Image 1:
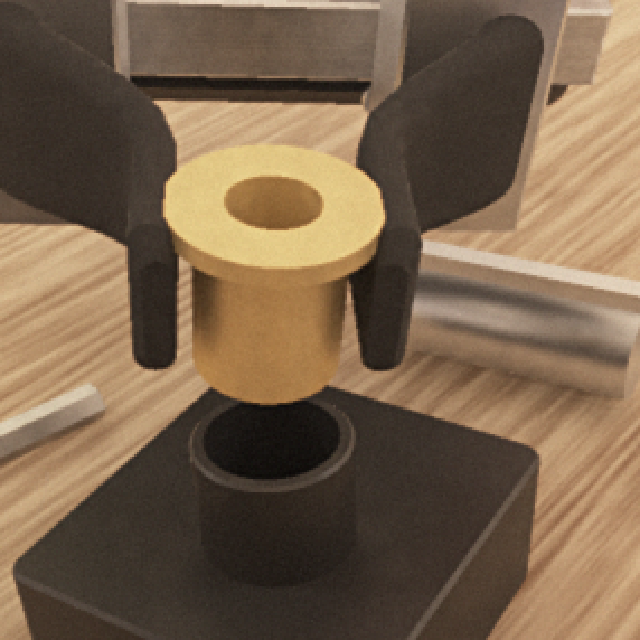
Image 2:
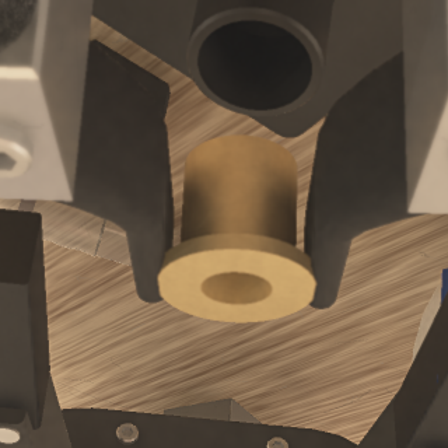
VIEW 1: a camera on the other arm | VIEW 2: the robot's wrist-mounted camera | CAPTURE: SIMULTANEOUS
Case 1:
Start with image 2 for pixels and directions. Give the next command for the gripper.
Tilt the grasped workpiece's tail end 6° to the left and 6° toward the viewer, pivoting on its leading end. Shift the grasped workpiece 4.2 mm toward the viewer. Then push it straight in.
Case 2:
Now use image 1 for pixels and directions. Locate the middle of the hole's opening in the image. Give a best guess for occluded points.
[271, 436]
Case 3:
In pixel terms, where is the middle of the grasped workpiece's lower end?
[266, 354]
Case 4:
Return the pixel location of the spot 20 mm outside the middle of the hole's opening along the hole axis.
[258, 268]
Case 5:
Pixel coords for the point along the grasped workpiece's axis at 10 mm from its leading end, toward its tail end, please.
[270, 267]
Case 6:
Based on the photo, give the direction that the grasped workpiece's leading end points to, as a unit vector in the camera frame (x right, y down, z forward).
[-0.05, 0.68, 0.74]
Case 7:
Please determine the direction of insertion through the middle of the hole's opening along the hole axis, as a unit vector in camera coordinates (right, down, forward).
[0.06, 0.75, 0.65]
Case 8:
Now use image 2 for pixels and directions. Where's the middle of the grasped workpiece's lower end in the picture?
[241, 169]
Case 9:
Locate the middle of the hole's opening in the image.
[254, 67]
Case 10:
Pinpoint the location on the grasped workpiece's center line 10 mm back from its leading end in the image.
[238, 239]
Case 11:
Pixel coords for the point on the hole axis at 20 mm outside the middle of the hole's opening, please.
[233, 190]
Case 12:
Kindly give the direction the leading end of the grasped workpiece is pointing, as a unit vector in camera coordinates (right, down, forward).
[0.04, -0.95, 0.32]
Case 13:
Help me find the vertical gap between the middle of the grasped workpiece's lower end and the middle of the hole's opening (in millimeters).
13.0
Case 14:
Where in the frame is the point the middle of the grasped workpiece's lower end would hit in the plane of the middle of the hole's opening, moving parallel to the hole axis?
[253, 92]
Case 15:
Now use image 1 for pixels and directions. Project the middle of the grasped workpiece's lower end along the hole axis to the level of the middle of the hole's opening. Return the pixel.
[274, 460]
